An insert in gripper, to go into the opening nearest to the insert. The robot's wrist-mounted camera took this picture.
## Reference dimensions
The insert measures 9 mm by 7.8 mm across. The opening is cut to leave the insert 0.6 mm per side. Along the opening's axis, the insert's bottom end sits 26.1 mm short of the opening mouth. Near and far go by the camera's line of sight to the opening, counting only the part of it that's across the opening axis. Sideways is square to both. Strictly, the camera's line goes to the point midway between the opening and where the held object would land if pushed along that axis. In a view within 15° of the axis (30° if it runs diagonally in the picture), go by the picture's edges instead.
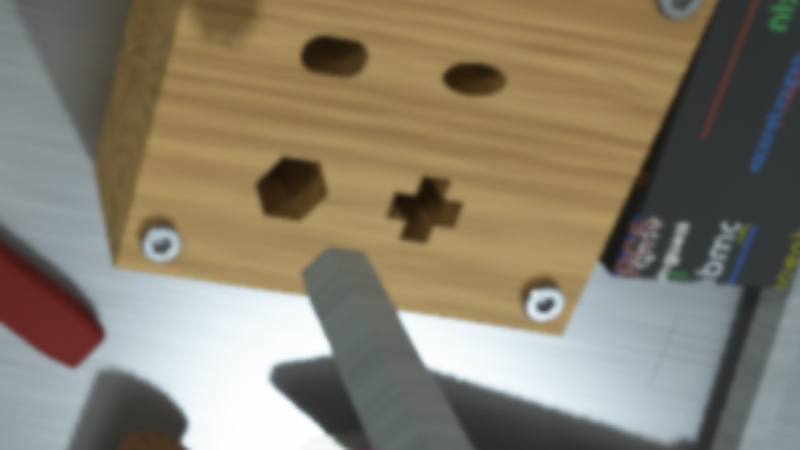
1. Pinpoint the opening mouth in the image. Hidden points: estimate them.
(291,189)
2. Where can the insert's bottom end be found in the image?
(336,276)
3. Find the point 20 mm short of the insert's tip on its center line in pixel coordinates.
(376,359)
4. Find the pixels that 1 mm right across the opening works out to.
7.6
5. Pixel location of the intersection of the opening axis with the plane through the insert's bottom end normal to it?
(333,275)
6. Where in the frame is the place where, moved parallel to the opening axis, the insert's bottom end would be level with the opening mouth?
(293,190)
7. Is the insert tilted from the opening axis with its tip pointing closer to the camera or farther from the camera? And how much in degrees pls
0 degrees
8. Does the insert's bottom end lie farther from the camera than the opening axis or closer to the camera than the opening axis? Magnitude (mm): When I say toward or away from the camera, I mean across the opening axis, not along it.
0 mm
